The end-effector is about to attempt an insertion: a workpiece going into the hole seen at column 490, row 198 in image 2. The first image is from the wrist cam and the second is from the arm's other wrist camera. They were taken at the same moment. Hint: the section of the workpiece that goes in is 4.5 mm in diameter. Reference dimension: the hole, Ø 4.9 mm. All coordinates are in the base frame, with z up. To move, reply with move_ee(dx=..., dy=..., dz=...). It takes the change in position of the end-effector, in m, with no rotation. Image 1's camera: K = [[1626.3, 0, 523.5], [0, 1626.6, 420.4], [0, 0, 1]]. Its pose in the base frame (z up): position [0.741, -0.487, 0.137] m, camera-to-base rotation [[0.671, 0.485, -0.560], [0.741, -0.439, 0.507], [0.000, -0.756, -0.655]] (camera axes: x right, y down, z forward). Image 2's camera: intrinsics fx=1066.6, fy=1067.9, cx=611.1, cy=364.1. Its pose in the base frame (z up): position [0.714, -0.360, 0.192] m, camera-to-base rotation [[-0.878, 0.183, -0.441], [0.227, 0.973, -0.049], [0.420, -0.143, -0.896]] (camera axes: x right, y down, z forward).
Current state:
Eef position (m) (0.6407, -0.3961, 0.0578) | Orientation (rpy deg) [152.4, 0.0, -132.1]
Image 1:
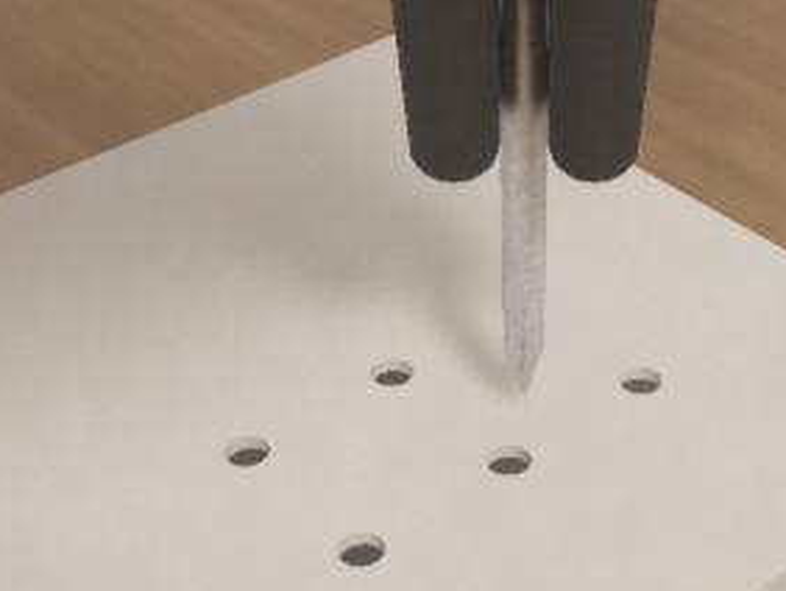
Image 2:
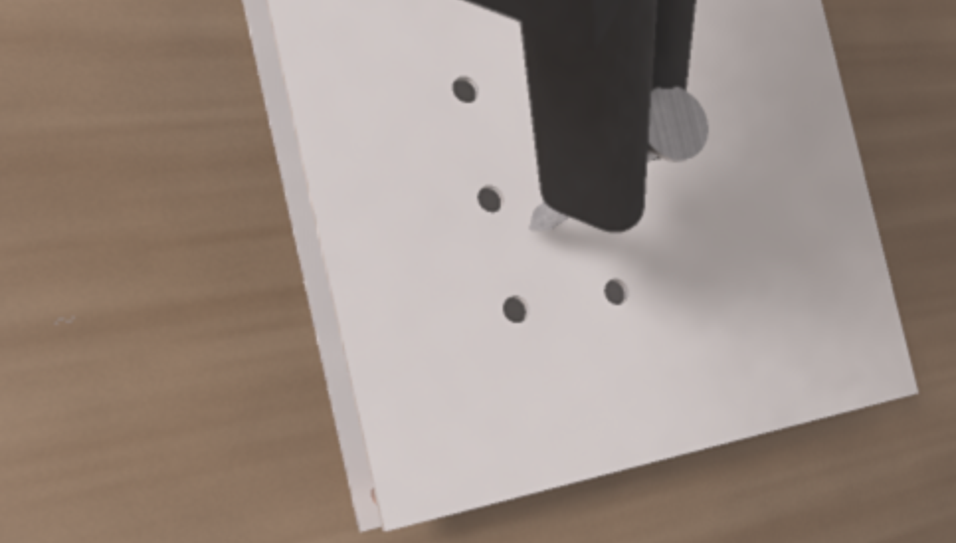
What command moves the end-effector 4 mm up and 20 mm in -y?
move_ee(dx=0.0000, dy=-0.0200, dz=0.0040)
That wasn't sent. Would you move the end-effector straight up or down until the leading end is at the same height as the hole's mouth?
move_ee(dx=0.0000, dy=0.0000, dz=-0.0025)
